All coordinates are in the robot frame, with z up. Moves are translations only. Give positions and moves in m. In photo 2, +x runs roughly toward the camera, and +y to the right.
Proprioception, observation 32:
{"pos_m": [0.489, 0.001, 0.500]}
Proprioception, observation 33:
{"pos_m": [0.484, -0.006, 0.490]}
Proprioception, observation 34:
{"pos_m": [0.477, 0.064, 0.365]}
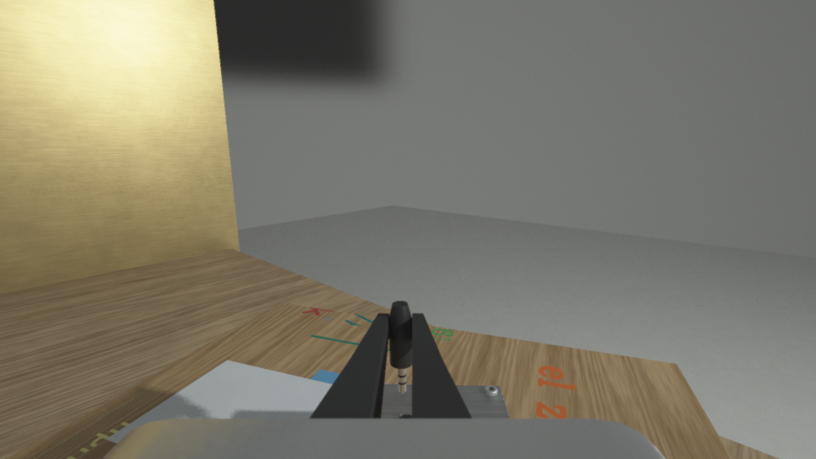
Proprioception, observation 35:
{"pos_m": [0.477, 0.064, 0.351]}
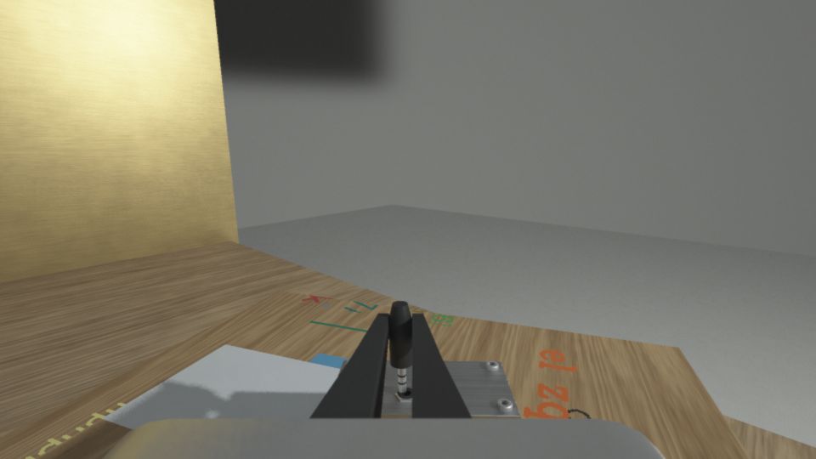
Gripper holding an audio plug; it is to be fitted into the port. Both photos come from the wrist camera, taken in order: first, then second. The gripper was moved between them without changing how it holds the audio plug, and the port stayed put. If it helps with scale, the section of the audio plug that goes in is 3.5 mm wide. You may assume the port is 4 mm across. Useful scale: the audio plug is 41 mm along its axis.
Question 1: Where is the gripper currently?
[0.477, 0.064, 0.351]
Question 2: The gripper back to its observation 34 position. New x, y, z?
[0.477, 0.064, 0.365]
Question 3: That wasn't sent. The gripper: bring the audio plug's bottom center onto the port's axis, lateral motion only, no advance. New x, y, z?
[0.478, 0.066, 0.351]
